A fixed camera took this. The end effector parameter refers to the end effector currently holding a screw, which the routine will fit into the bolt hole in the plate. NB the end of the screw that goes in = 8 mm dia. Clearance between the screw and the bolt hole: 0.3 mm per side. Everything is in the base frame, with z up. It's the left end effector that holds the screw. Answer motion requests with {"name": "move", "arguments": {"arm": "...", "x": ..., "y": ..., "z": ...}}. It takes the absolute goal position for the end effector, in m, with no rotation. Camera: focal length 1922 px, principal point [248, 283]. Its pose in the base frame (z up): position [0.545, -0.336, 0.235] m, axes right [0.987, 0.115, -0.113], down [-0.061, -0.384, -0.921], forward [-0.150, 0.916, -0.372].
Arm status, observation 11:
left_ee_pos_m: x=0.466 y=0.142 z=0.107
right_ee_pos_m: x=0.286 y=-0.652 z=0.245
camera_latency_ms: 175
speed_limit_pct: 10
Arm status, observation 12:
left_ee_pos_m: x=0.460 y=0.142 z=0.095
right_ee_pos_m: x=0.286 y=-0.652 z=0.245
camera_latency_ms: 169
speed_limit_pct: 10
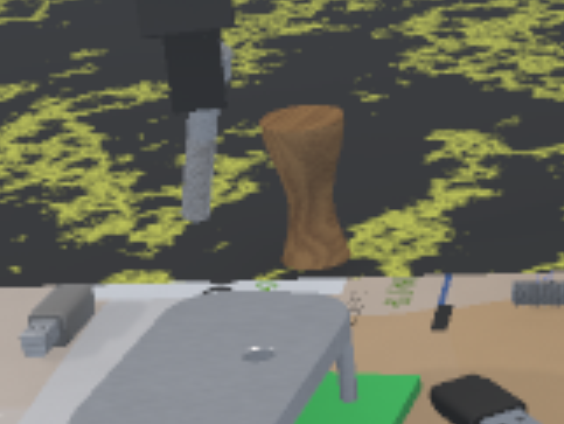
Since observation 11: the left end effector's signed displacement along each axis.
x=-0.006 y=0.000 z=-0.012

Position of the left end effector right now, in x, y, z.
x=0.460 y=0.142 z=0.095
